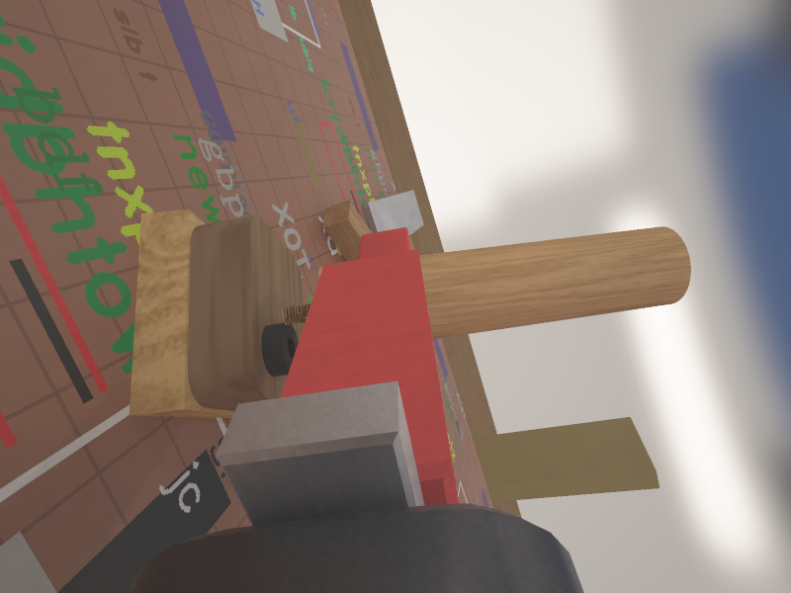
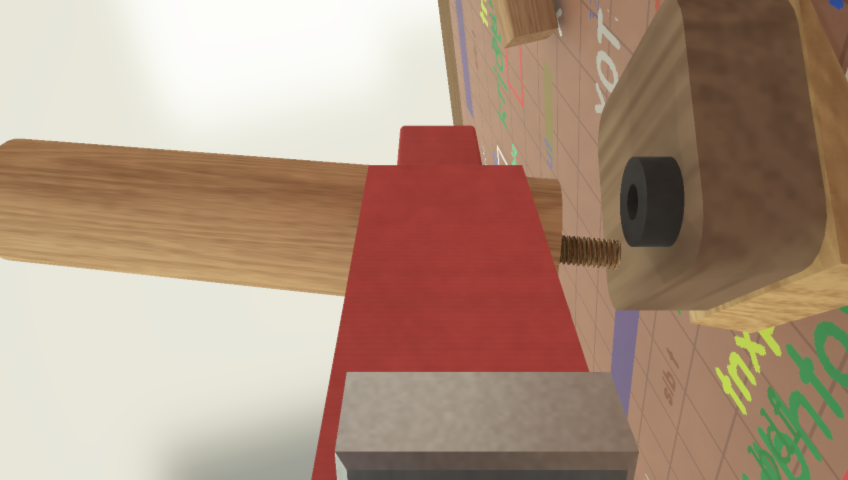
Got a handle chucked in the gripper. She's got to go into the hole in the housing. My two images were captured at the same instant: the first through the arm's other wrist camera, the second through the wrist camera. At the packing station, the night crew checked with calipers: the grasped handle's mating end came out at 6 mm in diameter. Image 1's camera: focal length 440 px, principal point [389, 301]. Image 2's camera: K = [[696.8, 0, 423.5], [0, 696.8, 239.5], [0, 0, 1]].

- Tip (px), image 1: [284, 316]
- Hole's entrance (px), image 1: [291, 347]
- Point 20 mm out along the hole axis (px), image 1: [351, 338]
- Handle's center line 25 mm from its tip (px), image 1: [364, 305]
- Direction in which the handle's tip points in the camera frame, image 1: [-0.99, 0.13, -0.01]
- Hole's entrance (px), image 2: [632, 201]
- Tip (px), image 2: [617, 254]
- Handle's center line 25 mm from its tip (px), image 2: [489, 243]
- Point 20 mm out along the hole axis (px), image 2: [525, 201]
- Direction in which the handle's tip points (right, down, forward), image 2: [1.00, 0.09, -0.03]
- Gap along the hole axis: 1.2 mm
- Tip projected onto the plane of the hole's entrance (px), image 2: [623, 254]
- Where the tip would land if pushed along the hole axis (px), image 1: [281, 316]
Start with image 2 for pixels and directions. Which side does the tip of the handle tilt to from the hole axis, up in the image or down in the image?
Down
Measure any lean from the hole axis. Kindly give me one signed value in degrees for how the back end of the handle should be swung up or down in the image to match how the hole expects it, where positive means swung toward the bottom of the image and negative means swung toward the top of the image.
+5°
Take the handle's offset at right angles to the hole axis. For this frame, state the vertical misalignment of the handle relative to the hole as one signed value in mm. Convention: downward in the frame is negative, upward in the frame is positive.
-10.1 mm
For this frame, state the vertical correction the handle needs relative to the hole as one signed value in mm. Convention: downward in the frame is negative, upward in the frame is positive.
+10.1 mm
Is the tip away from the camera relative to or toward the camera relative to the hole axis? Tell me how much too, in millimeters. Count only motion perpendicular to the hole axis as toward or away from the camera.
5.7 mm away
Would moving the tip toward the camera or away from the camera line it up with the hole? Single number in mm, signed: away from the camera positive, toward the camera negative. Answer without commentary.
-5.7
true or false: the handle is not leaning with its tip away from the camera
true
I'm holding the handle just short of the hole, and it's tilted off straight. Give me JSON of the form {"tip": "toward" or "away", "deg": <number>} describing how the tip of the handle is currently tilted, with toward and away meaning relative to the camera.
{"tip": "toward", "deg": 2}
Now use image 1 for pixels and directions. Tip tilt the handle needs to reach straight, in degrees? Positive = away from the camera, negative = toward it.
+5°
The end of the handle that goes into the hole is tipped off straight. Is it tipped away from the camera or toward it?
toward
